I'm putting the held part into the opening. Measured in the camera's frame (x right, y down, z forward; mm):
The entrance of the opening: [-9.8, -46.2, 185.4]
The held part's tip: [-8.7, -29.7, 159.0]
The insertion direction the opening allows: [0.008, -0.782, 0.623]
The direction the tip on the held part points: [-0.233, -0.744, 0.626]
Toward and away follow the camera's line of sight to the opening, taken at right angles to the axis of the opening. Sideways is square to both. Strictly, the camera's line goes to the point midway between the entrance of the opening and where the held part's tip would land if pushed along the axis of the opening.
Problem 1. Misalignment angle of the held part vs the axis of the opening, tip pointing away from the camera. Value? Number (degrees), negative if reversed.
3

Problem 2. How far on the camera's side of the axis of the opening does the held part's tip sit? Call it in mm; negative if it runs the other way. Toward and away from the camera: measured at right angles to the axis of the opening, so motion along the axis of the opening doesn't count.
10.4

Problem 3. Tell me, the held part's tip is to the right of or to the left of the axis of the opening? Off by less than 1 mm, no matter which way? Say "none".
none

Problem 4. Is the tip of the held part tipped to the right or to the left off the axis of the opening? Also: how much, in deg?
14° left
